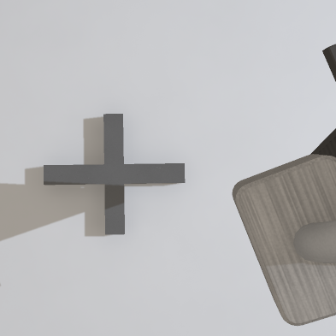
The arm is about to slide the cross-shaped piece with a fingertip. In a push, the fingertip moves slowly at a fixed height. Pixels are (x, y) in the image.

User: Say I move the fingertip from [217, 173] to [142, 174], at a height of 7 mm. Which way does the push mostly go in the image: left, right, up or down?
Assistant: left

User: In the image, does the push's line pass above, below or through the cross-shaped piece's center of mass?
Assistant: Through it

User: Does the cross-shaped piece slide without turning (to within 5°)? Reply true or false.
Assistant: true
